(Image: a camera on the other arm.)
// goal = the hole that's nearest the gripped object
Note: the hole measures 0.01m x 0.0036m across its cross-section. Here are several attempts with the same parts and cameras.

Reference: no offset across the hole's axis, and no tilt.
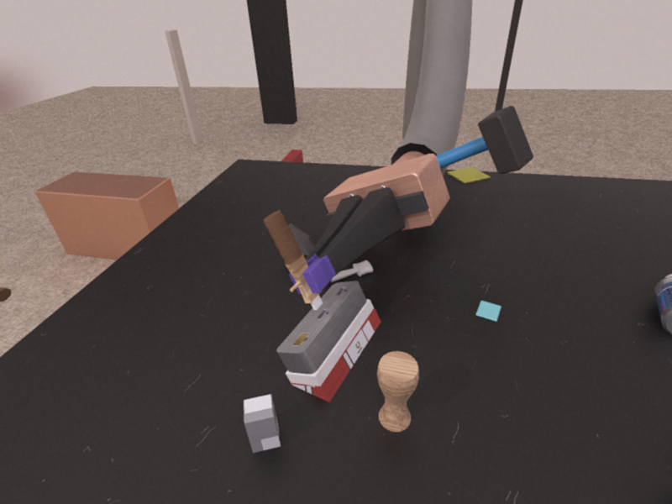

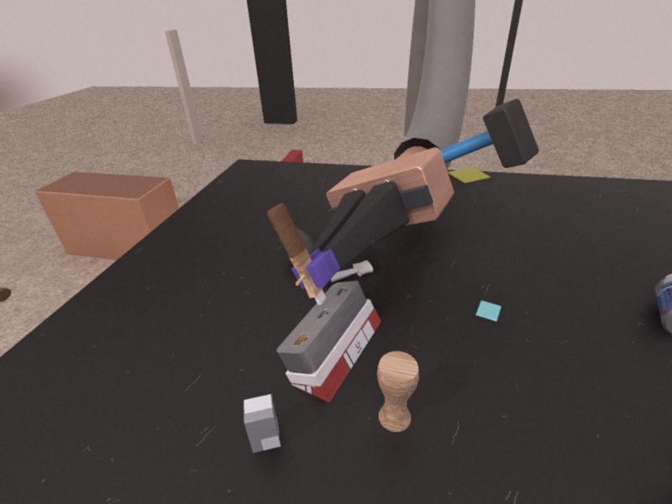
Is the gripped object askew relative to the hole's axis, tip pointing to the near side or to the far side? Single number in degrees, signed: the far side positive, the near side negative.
0.0

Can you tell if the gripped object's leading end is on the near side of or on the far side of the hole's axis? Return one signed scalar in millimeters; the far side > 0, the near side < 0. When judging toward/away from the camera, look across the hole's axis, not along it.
-4

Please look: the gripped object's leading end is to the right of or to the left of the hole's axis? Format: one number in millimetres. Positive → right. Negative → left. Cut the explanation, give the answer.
4

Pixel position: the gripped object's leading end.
[322, 301]

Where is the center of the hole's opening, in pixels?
[322, 313]

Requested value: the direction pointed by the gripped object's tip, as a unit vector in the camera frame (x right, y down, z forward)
[0.40, 0.85, 0.33]

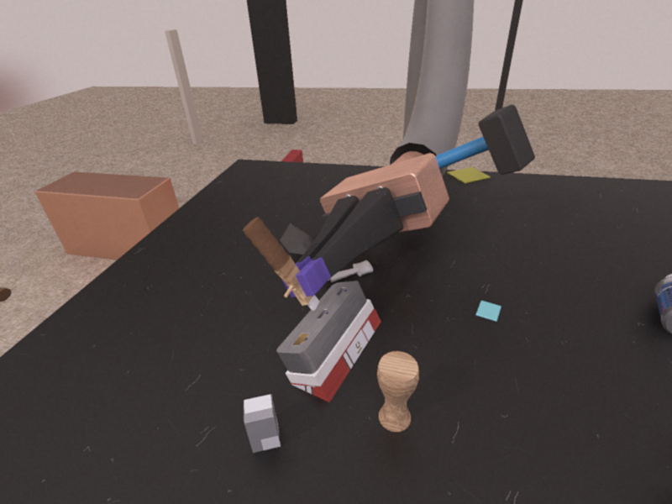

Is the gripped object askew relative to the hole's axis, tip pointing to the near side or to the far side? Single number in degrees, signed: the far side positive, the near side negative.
2.5

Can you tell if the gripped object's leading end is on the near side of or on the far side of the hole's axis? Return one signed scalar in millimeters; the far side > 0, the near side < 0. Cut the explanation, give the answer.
-6

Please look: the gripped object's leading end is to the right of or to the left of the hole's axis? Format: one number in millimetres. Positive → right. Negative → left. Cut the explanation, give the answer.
-1

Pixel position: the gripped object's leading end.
[316, 306]

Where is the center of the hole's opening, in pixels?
[322, 313]

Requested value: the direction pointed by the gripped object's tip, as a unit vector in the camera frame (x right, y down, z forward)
[0.53, 0.75, 0.39]
